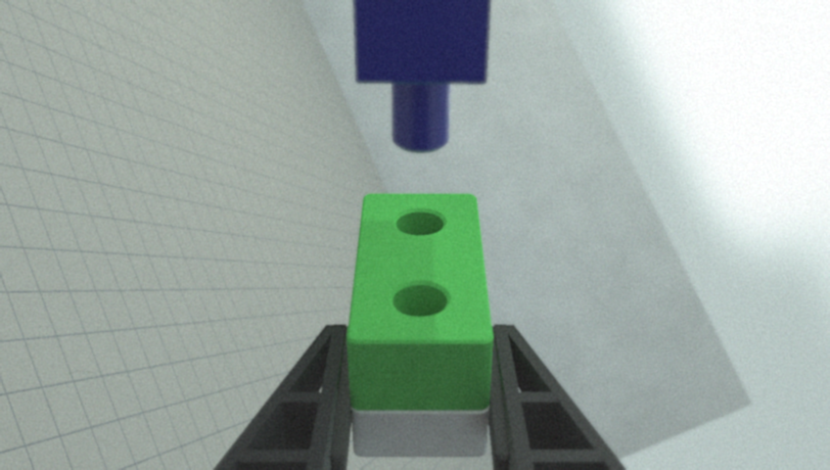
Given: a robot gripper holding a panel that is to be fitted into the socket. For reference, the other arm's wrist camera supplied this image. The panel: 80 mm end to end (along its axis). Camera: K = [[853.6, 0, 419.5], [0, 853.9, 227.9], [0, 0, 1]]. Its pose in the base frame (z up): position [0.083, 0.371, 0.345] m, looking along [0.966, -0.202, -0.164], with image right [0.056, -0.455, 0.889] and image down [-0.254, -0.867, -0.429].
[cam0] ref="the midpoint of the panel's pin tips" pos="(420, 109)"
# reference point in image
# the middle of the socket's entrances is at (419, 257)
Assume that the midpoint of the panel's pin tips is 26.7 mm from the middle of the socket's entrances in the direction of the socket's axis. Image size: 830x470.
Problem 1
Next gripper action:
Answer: It's lined up and straight, so push it straight in.

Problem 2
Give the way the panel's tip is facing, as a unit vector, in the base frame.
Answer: [0.28, -0.84, -0.46]

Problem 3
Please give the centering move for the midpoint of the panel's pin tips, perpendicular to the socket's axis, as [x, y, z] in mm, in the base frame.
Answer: [-0.1, 0.0, -0.1]

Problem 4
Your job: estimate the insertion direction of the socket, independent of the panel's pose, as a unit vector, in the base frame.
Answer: [0.28, -0.85, -0.45]
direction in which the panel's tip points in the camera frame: [-0.01, 0.86, 0.52]
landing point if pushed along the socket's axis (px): (420, 256)
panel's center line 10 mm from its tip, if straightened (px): (420, 45)
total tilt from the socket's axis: 0°
